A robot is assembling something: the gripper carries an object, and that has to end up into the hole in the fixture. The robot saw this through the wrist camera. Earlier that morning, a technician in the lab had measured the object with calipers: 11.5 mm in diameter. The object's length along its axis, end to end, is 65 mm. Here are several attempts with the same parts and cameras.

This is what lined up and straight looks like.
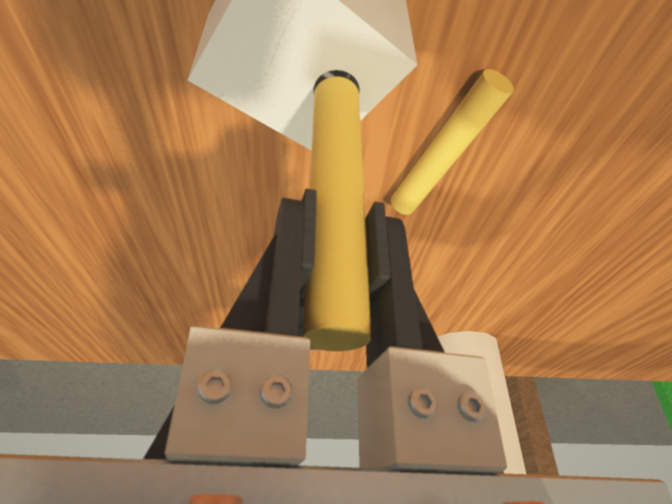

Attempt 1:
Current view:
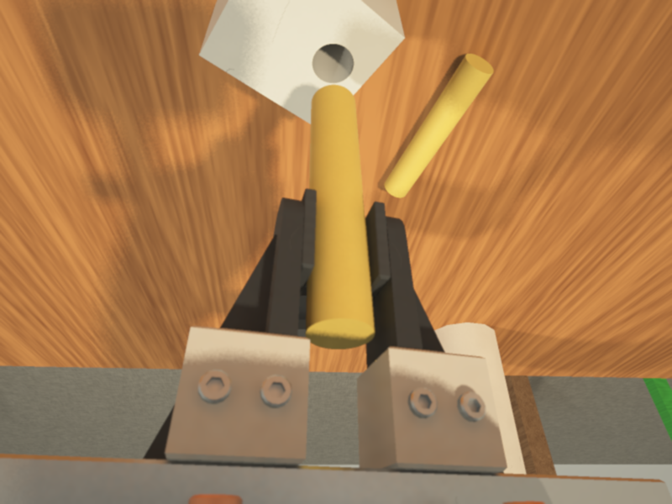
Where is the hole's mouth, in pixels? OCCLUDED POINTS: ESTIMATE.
(333, 64)
